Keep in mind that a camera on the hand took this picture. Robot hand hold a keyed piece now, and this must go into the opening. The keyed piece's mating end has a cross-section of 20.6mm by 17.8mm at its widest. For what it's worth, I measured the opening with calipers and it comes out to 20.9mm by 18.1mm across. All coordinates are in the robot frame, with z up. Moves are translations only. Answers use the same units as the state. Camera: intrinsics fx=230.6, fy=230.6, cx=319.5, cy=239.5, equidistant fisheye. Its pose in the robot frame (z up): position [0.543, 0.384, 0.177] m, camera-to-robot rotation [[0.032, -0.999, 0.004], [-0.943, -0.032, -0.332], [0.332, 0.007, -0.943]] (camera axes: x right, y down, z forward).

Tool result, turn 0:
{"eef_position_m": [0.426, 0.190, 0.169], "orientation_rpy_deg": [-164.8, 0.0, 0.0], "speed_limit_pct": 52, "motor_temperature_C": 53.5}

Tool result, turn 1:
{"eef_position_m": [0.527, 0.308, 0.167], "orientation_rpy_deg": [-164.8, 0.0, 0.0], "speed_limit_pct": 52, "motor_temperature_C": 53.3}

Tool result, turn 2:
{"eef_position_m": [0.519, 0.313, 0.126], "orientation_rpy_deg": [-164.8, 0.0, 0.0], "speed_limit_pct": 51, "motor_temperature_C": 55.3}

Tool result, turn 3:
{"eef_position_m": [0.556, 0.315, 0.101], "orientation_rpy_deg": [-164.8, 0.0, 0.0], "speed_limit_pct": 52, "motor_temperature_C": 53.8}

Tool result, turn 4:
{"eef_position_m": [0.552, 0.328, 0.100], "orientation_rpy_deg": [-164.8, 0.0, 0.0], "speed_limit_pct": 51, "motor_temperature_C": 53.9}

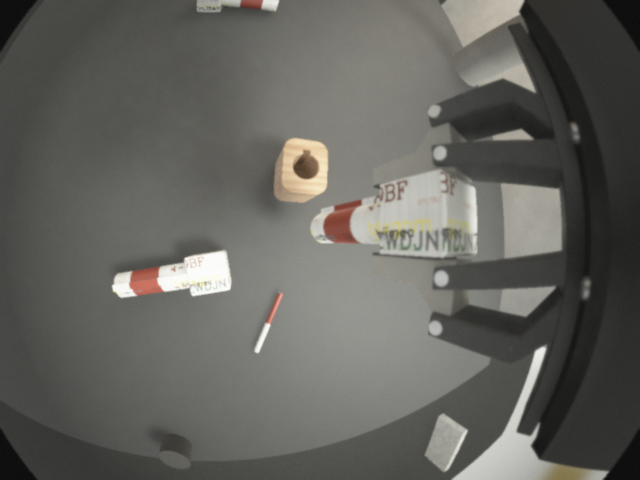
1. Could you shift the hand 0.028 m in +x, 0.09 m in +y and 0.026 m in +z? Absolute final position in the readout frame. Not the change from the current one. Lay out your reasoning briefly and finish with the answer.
Now at [0.552, 0.328, 0.100]
Move by [0.028, 0.090, 0.026]
x: 0.552 + 0.028 = 0.580
y: 0.328 + 0.090 = 0.418
z: 0.100 + 0.026 = 0.126
=> [0.580, 0.418, 0.126]
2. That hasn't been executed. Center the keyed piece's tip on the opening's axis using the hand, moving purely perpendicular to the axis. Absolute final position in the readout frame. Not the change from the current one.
[0.593, 0.338, 0.100]
